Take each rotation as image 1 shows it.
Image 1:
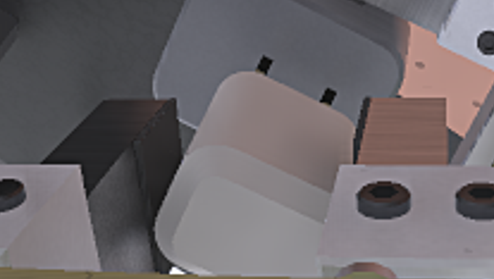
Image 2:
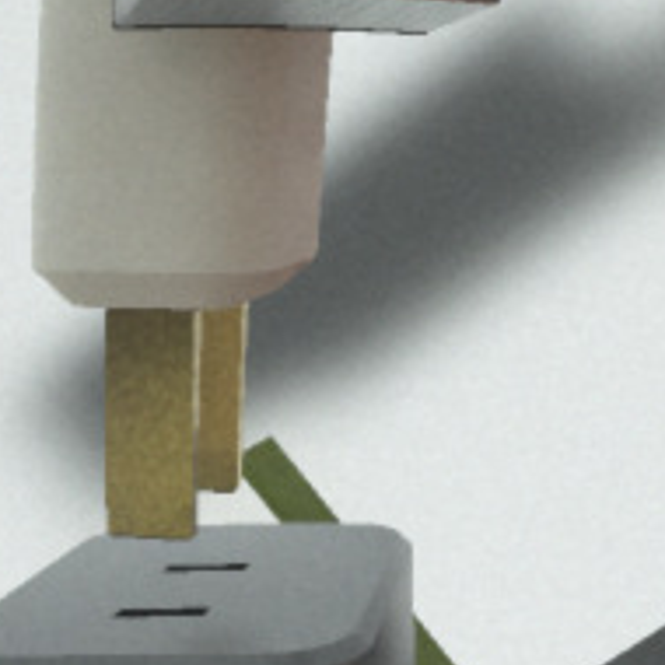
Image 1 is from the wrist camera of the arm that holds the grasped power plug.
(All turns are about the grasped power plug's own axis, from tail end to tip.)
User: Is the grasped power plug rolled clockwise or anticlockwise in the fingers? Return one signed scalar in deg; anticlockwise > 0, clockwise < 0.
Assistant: -29.4
